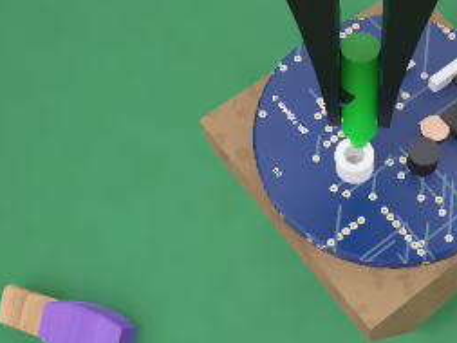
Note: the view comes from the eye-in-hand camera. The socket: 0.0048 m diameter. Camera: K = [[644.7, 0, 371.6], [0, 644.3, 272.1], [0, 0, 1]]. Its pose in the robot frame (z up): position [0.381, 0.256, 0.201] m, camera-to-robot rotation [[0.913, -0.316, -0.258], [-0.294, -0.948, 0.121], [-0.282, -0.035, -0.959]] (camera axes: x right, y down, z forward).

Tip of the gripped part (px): (359, 141)
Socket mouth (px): (354, 154)
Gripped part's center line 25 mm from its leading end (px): (360, 62)
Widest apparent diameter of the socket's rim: 21 px
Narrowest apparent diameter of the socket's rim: 19 px
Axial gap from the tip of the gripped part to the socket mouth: 3.8 mm
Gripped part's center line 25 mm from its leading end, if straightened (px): (359, 75)
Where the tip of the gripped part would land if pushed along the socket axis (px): (359, 149)
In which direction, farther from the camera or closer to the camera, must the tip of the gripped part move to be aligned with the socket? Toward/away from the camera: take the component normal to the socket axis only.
Closer
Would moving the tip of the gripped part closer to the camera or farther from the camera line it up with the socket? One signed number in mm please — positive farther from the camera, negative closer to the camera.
-1.3
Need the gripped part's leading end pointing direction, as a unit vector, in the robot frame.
[-0.39, -0.26, -0.89]
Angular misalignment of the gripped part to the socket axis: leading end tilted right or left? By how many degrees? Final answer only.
0°
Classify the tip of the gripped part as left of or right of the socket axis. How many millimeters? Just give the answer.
Right, 1.0 mm
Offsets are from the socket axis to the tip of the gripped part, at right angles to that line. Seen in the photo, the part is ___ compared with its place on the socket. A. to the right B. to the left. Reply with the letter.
A
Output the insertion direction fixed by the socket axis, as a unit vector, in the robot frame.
[-0.36, -0.15, -0.92]
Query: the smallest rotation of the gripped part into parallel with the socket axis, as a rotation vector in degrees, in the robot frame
[6, -2, -2]
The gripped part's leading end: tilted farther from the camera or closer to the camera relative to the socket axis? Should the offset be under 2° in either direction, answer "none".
Closer
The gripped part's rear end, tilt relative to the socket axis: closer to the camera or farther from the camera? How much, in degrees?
Farther, 7°
